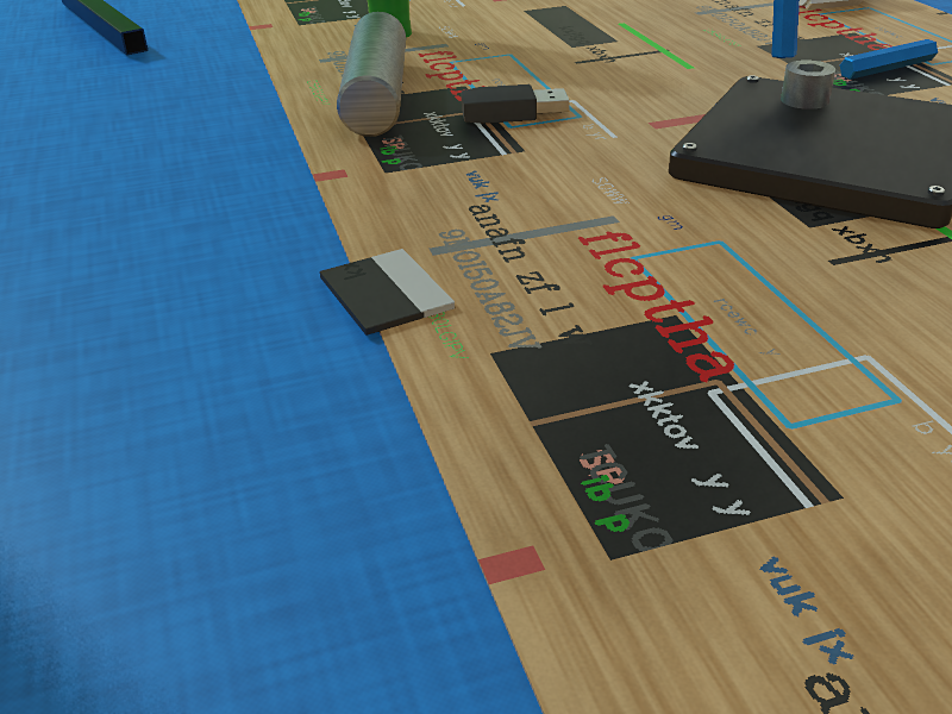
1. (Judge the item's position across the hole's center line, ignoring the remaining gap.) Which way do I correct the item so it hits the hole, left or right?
right
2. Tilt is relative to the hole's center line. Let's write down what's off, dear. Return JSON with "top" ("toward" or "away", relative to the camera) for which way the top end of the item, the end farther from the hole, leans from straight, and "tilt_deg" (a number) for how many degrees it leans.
{"top": "away", "tilt_deg": 11}
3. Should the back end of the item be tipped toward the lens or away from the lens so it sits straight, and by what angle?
Toward the lens, 11°
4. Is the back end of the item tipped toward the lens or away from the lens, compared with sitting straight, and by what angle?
Away from the lens, 11°
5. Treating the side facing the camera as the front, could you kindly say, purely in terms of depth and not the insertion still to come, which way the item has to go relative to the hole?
Toward the front
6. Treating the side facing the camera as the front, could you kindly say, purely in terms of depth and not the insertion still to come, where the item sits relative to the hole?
Behind it
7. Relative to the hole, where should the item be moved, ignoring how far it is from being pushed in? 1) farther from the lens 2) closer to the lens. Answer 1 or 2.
2
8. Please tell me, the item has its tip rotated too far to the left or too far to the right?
Too far to the right.
